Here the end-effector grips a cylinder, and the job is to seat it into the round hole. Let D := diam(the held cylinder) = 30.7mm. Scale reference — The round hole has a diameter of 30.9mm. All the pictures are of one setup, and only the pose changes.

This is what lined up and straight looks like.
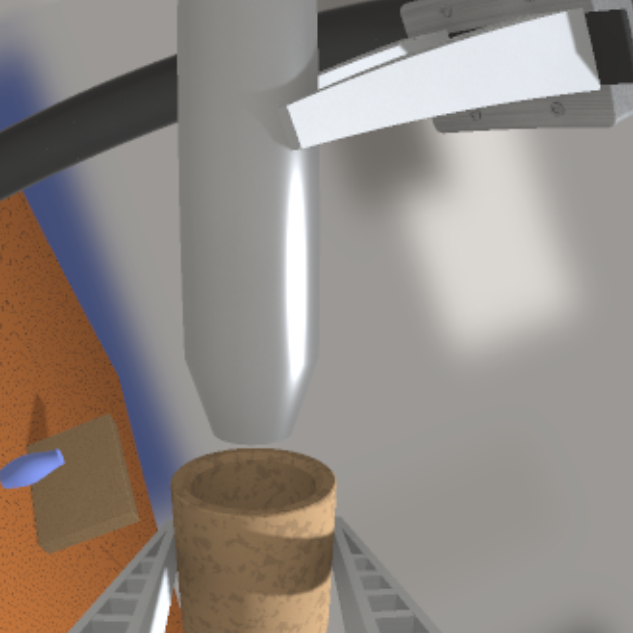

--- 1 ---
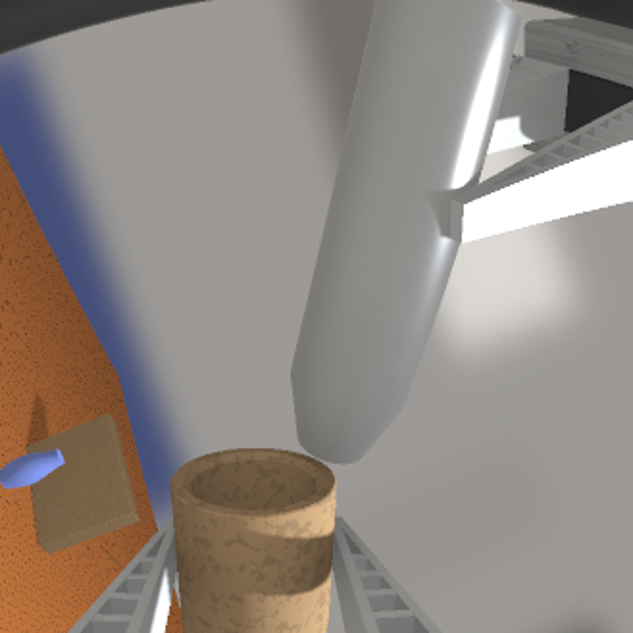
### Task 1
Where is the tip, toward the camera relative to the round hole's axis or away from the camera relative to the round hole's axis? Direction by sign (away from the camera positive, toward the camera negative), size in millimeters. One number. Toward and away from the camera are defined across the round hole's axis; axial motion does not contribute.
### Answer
16.8

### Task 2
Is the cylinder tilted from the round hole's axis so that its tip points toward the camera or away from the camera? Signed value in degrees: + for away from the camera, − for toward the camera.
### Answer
13
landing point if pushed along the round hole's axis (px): (331, 453)
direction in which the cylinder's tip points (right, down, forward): [-0.18, 0.81, 0.56]
